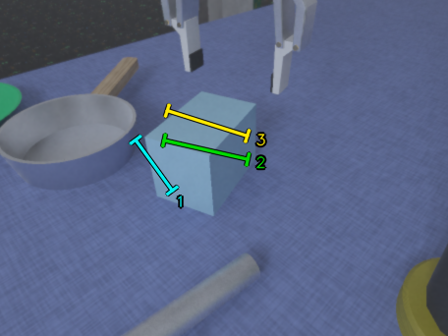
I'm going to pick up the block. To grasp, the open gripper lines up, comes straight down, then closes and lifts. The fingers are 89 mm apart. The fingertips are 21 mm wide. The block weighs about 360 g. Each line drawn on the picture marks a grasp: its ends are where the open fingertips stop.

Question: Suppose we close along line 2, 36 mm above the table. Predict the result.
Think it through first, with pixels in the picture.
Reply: Open fingertips: [164, 140] and [247, 159]
Way in: clear.
The fingers overlap it by 33 mm from their tips.
Width at the pads: 63 mm
Once gripped, the pads press on it about 5° from head-on.
Weight: about 360 g
Center of mass: [207, 149], 3 mm horizontally from the middle of where it's gripped
The pads can hold that.
Answer: It's held firmly, and lifts cleanly.
